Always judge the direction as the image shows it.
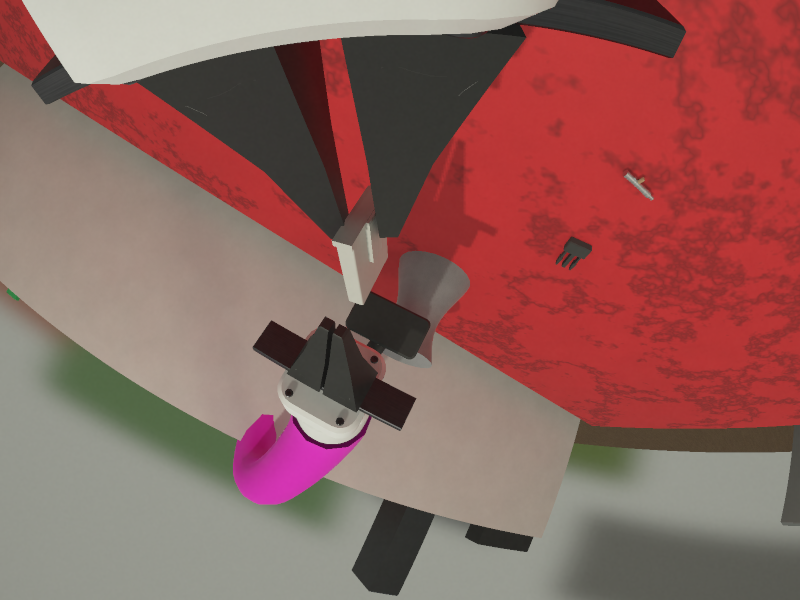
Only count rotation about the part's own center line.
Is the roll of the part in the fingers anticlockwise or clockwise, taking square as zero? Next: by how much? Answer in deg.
21° clockwise
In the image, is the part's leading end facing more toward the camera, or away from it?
away
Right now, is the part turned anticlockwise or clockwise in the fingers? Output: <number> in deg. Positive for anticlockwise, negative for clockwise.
-21
